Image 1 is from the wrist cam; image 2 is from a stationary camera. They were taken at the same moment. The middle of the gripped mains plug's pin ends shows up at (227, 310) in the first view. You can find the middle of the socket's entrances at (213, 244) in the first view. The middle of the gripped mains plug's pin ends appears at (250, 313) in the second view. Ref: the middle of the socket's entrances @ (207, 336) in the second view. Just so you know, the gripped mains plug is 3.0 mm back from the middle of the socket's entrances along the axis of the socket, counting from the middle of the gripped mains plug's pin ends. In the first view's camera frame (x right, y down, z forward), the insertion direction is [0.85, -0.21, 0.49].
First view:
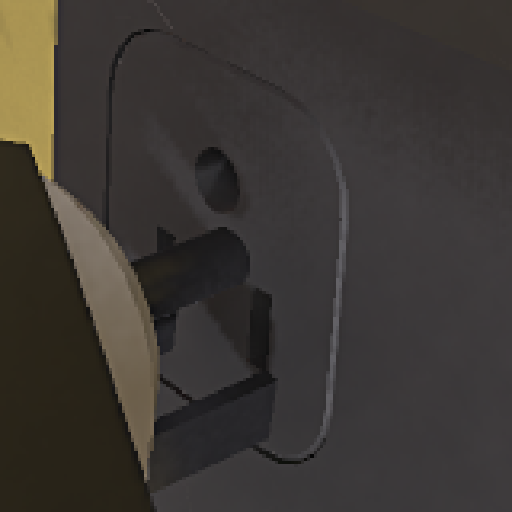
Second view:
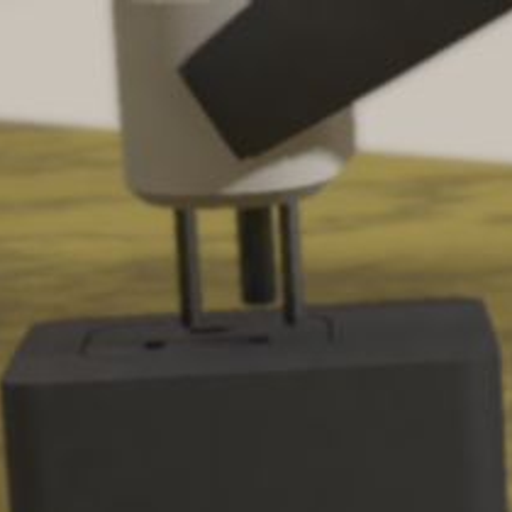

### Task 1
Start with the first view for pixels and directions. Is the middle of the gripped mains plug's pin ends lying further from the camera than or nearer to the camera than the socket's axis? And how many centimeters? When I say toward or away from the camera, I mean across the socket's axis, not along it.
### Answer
Nearer, 0.30 cm

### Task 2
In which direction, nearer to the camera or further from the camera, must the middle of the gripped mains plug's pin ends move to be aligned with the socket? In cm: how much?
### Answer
Further, 0.30 cm

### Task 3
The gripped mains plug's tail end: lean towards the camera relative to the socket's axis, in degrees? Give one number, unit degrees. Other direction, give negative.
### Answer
-2

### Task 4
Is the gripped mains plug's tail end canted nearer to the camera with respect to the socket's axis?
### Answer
No

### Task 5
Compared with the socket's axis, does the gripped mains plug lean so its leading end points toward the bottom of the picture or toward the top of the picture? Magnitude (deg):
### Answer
Up, 4°

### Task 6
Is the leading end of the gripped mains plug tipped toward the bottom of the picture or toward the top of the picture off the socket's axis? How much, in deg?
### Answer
Up, 4°

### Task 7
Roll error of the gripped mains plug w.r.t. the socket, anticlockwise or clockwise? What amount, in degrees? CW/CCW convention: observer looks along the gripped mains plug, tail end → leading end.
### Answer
Clockwise, 10°

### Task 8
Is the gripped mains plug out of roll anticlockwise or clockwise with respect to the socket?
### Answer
Clockwise

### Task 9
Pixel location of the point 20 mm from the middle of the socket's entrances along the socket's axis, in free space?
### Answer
(15, 306)

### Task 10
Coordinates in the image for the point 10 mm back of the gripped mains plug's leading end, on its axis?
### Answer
(128, 352)

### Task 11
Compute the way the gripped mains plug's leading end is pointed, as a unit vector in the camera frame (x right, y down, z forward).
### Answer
[0.84, -0.28, 0.46]

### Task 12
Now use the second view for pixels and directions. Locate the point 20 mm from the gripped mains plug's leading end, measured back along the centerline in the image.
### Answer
(241, 150)

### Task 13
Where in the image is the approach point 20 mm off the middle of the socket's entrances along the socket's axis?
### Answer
(197, 174)

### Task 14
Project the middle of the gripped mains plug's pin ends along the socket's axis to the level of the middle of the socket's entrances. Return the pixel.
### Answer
(252, 337)

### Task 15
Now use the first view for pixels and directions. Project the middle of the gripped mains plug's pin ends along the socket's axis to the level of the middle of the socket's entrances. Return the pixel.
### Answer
(255, 300)

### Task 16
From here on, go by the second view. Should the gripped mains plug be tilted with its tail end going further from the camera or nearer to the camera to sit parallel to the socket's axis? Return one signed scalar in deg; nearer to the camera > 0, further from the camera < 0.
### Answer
-4

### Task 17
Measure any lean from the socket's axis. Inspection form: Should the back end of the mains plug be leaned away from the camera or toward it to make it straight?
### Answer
The back end should be leaned 4° away from the camera.

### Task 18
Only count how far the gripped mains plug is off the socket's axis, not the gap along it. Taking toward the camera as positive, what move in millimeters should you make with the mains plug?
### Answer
-3.0 mm

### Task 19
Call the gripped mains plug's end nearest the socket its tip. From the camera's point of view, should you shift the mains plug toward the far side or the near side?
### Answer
The far side

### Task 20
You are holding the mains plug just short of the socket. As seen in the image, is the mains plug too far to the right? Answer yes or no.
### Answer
Yes

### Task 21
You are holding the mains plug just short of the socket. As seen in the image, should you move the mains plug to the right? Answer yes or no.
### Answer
No
